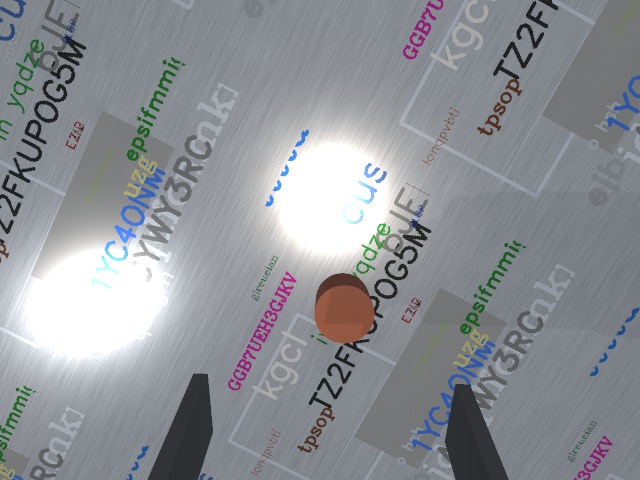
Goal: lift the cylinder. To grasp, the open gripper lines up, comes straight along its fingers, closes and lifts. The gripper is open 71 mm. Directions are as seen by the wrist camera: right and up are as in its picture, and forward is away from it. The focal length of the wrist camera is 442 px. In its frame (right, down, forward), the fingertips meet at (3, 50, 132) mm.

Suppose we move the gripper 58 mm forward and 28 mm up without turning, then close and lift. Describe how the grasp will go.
It's held firmly, and lifts cleanly.
